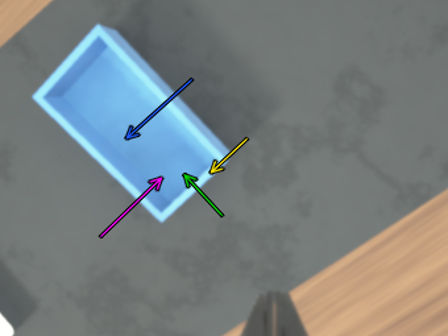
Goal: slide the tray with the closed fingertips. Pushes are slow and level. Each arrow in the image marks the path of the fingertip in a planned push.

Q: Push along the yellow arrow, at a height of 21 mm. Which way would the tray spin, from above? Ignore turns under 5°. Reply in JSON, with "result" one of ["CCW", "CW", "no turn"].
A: {"result": "CW"}
